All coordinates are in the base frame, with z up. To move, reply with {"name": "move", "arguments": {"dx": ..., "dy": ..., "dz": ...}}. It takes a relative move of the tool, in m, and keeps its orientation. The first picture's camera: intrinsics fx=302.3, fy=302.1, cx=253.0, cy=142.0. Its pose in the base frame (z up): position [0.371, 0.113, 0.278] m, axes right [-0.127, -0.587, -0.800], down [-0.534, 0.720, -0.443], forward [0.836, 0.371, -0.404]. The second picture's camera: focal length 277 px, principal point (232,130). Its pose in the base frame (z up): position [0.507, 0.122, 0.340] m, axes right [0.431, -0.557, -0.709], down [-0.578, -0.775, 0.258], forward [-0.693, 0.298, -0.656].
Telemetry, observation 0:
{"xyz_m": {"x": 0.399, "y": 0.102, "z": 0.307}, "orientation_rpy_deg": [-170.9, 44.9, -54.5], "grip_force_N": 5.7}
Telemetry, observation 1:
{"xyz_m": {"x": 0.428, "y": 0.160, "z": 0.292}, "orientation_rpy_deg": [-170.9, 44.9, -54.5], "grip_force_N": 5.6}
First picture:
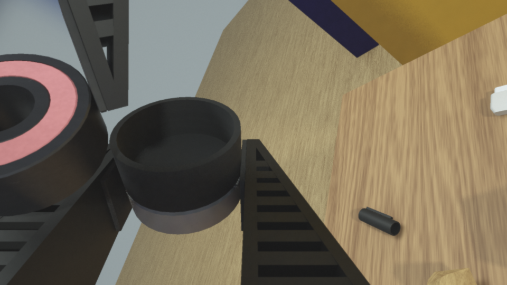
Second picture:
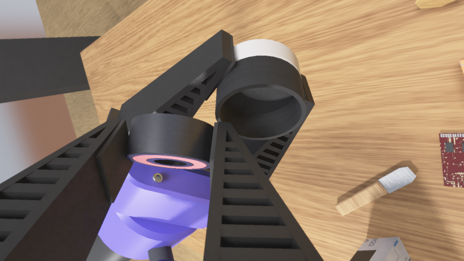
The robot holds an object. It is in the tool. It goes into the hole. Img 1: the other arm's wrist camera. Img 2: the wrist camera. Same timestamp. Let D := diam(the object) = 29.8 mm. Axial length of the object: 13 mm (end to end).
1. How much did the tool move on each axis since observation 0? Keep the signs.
{"x": 0.029, "y": 0.058, "z": -0.015}
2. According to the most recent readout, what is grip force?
5.6 N
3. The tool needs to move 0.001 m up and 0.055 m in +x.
{"name": "move", "arguments": {"dx": 0.055, "dy": 0.000, "dz": 0.001}}
